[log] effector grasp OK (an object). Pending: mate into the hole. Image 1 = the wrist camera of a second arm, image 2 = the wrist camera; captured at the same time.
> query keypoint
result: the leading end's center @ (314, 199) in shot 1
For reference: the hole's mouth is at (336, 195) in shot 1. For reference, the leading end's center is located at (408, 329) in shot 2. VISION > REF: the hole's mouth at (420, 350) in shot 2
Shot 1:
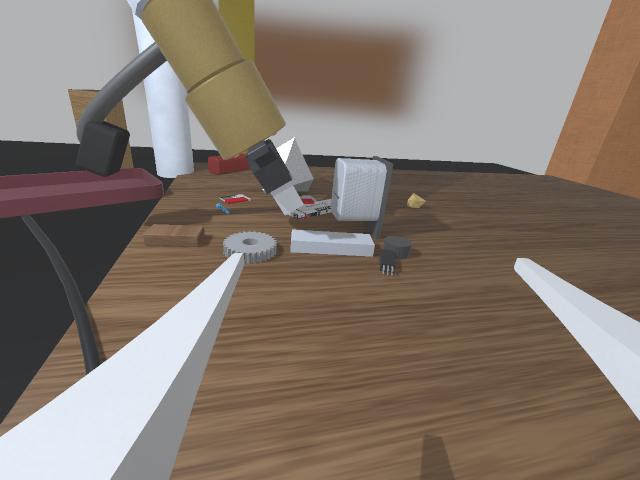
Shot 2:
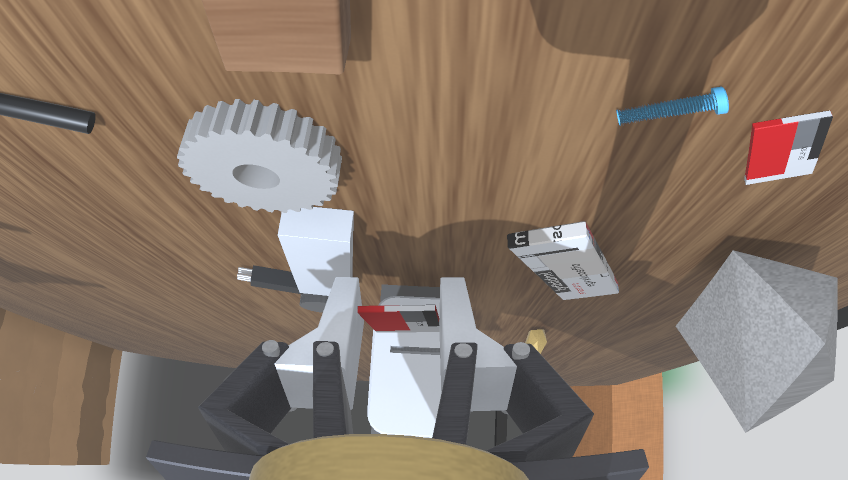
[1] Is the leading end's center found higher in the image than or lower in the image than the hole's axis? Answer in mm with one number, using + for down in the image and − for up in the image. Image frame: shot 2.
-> -4.3
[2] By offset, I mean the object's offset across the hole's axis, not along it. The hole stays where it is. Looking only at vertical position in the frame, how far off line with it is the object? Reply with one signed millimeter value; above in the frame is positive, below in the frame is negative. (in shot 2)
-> +4.3 mm
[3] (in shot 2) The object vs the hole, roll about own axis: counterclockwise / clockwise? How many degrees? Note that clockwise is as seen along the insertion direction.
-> 3 deg counterclockwise
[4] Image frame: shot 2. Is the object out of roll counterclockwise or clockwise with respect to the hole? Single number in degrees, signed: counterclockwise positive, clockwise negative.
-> 3
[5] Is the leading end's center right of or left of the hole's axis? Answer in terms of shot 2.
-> left
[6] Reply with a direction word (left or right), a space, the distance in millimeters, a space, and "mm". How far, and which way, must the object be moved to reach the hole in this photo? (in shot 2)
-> right 3.9 mm
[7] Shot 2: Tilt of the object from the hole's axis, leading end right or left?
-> right
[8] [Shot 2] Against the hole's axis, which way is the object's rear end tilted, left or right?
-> left
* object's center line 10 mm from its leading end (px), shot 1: (304, 199)
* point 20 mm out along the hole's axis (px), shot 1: (317, 194)
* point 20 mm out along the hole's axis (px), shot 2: (419, 342)
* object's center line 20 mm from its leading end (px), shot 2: (401, 317)
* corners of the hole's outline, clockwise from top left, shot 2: (390, 345), (450, 348), (450, 355), (390, 352)
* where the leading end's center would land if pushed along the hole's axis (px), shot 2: (410, 340)
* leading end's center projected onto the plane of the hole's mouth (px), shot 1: (336, 200)
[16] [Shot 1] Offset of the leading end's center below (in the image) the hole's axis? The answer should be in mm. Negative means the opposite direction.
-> 5.2
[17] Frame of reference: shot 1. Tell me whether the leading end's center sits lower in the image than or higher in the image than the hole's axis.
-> lower
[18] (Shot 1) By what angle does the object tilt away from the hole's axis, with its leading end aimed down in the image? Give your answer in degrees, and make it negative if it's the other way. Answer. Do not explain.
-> -2
